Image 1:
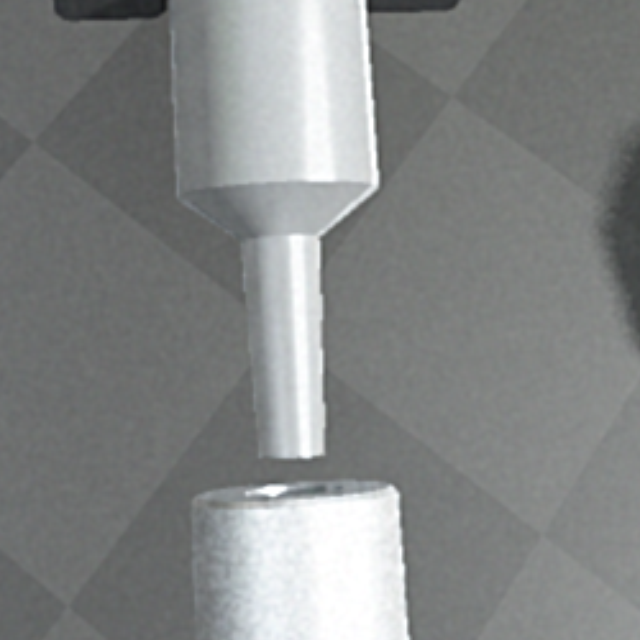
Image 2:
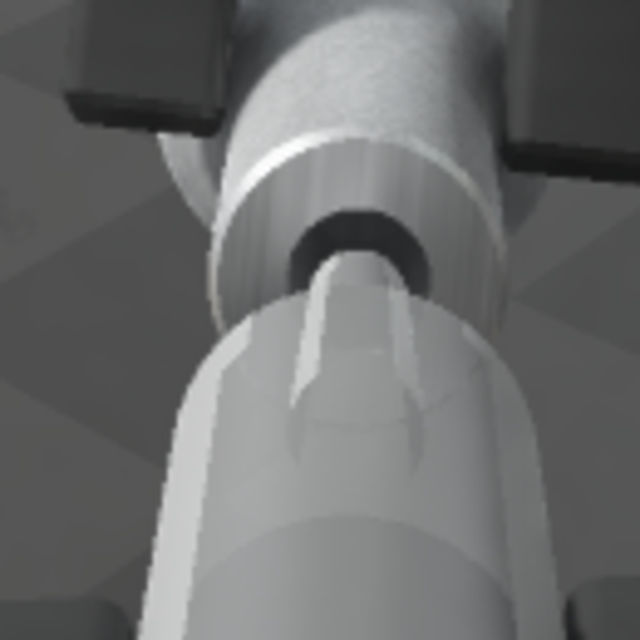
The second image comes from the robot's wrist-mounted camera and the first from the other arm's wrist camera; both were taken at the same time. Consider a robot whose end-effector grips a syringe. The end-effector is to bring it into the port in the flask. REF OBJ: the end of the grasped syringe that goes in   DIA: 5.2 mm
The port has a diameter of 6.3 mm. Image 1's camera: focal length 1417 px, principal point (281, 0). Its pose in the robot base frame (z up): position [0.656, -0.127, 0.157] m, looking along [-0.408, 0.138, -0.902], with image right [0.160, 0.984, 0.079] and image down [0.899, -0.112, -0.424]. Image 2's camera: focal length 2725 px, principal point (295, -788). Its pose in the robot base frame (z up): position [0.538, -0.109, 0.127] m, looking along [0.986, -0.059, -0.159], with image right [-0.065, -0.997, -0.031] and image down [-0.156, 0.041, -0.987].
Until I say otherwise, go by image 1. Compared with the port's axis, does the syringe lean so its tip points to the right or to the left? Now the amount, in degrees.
0°
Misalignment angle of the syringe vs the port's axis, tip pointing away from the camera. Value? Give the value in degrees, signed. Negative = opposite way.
0
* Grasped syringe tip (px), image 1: (291, 455)
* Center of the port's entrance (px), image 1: (293, 490)
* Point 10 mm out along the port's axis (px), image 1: (284, 329)
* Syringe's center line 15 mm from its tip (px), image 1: (278, 219)
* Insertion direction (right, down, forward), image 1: [0.06, 0.97, -0.24]
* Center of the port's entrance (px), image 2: (358, 281)
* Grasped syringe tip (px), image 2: (358, 299)
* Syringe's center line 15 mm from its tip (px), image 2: (355, 450)
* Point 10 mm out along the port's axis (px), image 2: (356, 373)
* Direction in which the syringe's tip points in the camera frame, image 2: [0.03, 0.03, 1.00]
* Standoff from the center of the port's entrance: 2.1 mm
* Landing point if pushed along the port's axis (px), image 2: (358, 281)
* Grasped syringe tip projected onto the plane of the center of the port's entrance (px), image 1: (293, 490)
